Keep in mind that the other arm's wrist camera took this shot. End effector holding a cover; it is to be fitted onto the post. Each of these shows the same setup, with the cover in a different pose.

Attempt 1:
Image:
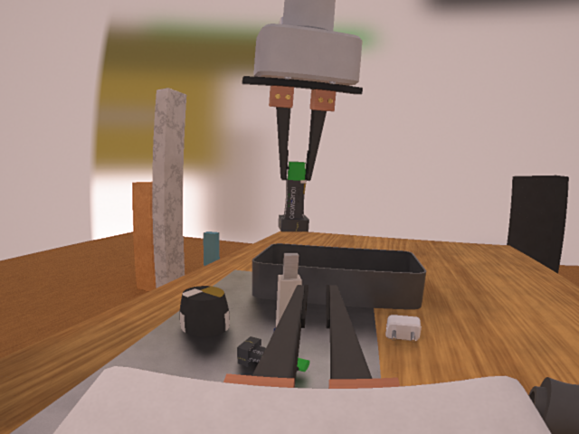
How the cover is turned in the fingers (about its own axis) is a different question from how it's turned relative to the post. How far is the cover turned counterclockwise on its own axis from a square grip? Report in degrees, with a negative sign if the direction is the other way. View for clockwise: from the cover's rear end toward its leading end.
0
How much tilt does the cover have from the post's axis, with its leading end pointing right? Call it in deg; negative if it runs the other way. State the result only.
0
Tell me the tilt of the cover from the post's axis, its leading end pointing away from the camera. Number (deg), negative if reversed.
0
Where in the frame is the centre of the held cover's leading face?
(293, 229)
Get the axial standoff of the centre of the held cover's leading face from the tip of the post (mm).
23.6 mm

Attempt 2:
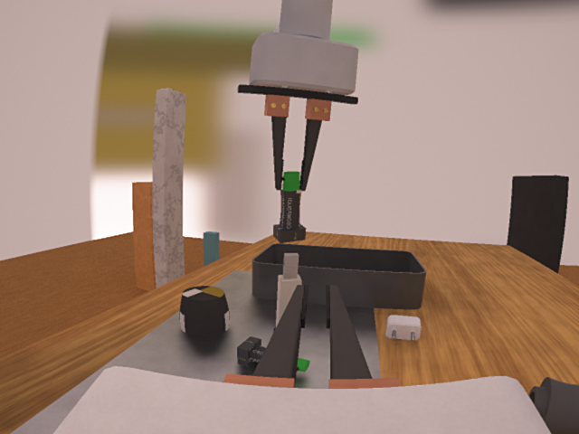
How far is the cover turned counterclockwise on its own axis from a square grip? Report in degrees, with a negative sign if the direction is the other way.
+12
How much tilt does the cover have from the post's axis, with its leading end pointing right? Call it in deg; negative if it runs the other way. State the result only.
+1
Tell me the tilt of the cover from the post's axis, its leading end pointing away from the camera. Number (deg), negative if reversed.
+4
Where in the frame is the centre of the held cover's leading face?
(289, 238)
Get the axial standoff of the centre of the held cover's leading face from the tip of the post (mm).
15.5 mm

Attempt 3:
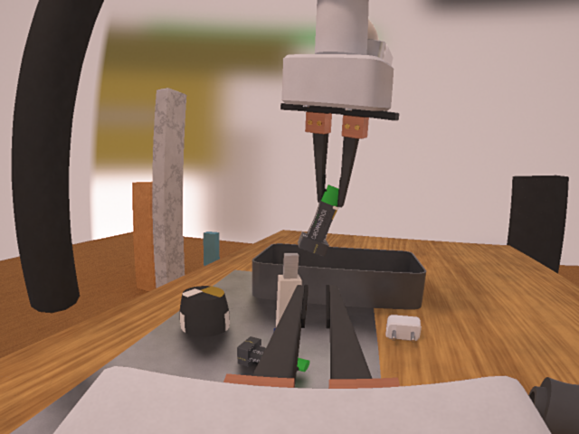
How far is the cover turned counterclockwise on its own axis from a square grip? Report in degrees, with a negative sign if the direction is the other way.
+31
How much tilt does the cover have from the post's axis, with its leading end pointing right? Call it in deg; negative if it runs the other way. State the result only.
-17
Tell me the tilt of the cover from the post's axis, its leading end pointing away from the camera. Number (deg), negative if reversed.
-4
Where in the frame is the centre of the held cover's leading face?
(310, 249)
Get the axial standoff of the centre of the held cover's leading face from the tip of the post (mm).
6.9 mm

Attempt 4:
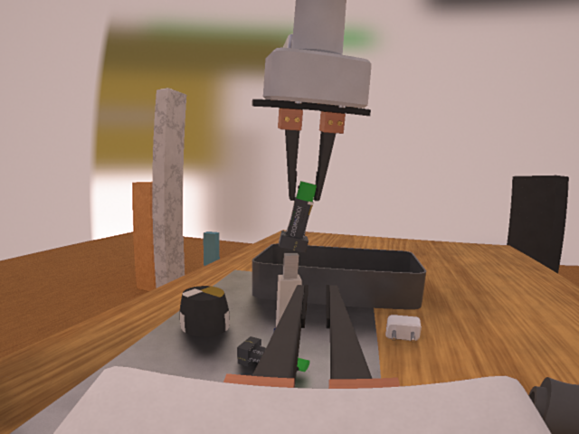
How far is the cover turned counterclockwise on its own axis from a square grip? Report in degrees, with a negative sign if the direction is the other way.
-9
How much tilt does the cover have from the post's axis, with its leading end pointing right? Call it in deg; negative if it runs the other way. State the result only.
-11
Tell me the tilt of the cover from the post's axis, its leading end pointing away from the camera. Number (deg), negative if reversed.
-4
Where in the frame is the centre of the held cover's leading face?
(291, 247)
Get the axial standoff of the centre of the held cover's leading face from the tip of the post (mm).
7.0 mm

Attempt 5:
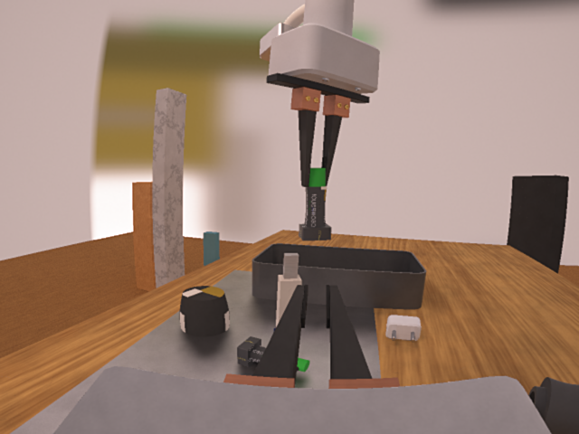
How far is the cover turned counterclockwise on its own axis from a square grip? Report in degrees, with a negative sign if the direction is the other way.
-25
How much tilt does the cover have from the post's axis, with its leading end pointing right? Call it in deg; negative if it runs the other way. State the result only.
+3
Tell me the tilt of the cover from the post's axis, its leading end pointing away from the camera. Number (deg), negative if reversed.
-4
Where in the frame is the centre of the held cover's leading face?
(314, 238)
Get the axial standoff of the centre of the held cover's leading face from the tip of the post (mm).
20.7 mm

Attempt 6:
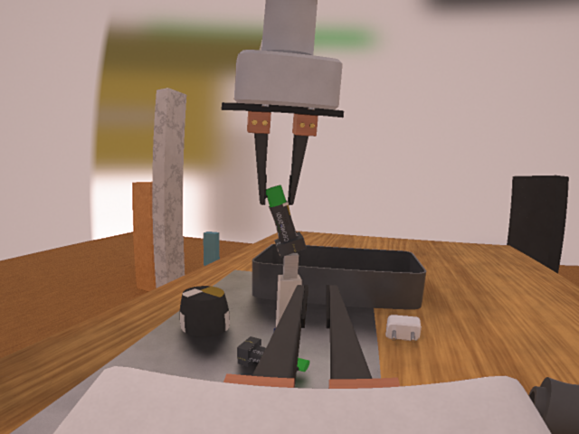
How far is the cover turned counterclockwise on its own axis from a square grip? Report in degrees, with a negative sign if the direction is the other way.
0
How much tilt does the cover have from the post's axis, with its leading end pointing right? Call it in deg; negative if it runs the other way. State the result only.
+19
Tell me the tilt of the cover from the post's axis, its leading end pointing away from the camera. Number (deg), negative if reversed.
+4
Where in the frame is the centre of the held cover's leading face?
(291, 249)
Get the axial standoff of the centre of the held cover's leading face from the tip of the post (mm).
4.7 mm

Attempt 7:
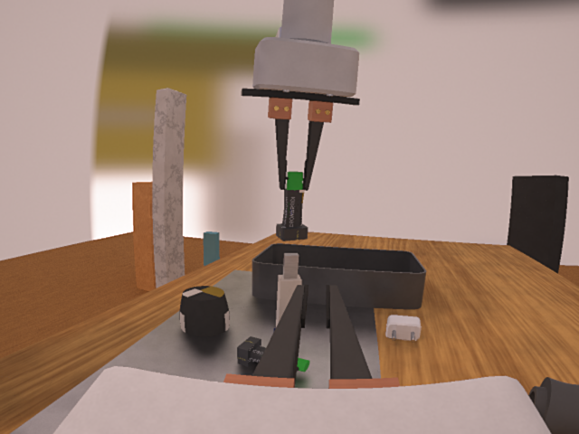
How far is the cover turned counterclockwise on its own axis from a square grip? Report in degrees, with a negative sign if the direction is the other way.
+13
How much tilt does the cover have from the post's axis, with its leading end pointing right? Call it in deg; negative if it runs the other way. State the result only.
0
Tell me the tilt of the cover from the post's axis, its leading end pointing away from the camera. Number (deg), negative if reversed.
0
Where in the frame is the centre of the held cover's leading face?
(291, 237)
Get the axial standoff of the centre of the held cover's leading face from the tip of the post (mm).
14.5 mm

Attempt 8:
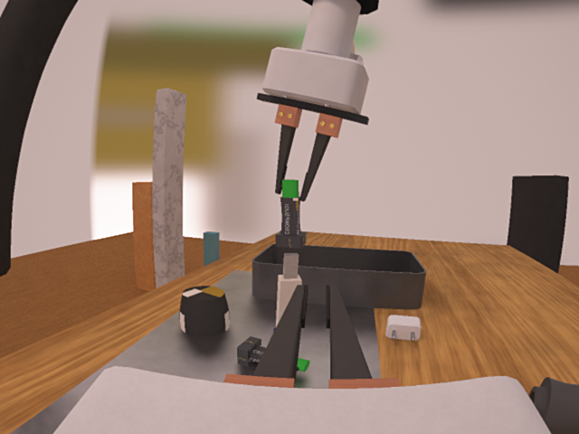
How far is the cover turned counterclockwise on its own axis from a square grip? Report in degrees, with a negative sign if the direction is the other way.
0
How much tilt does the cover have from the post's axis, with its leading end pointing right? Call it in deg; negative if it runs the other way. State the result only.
+4
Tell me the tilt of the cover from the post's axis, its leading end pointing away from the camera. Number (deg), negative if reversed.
-2
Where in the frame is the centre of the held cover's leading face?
(291, 244)
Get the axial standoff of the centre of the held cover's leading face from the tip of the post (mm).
7.1 mm
